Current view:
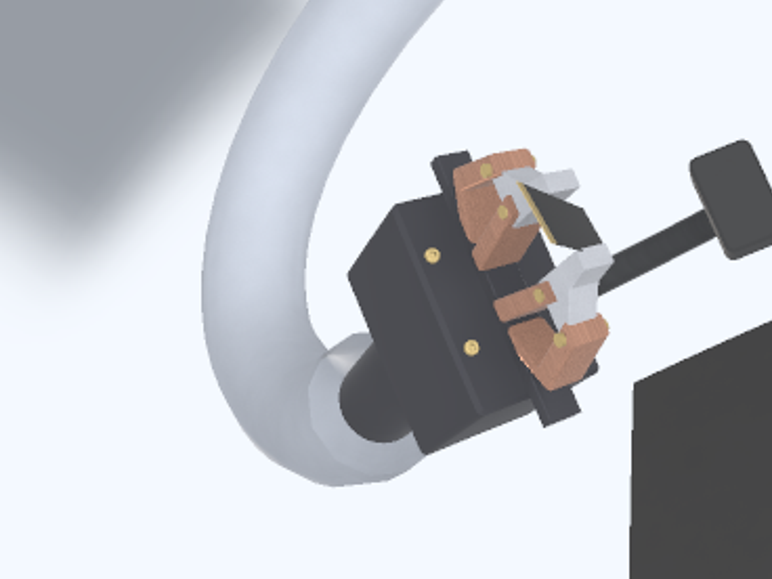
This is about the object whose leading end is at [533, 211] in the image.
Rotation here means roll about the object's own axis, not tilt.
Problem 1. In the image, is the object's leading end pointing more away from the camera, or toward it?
toward

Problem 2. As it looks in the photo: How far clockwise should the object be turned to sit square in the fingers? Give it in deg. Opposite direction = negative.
6

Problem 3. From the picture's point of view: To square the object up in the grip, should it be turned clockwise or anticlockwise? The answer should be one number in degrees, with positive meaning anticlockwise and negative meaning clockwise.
-6

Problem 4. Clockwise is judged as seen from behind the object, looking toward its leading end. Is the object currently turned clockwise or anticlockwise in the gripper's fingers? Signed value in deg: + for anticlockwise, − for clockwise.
-6
